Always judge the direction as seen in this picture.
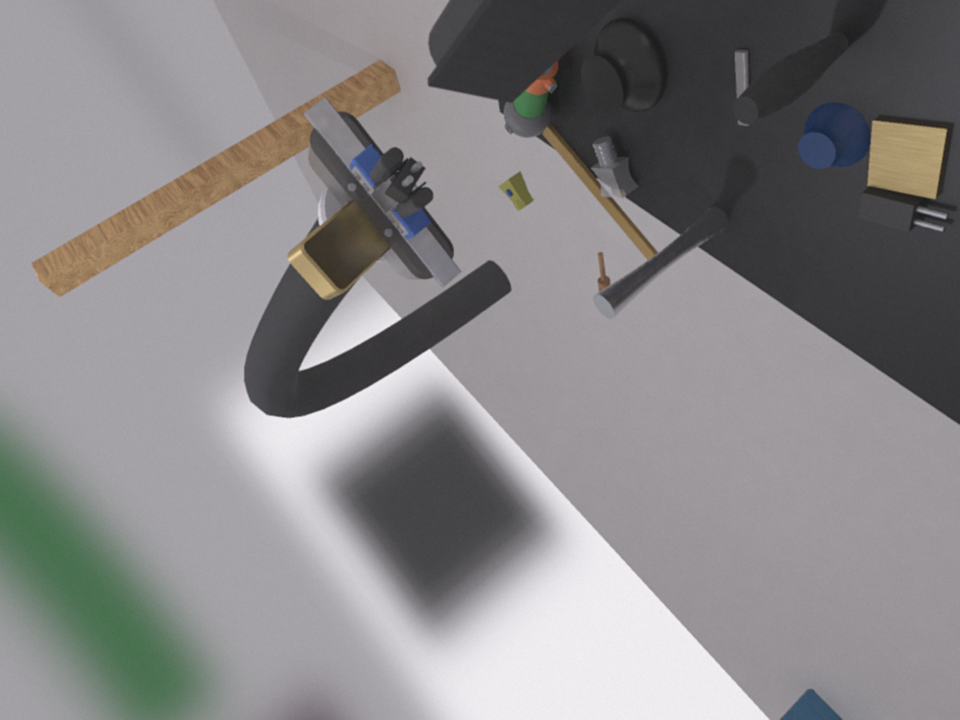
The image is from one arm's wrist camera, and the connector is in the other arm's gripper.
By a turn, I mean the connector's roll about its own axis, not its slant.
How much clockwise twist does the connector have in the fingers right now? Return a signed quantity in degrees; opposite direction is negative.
-18

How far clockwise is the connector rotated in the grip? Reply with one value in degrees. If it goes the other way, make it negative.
-18
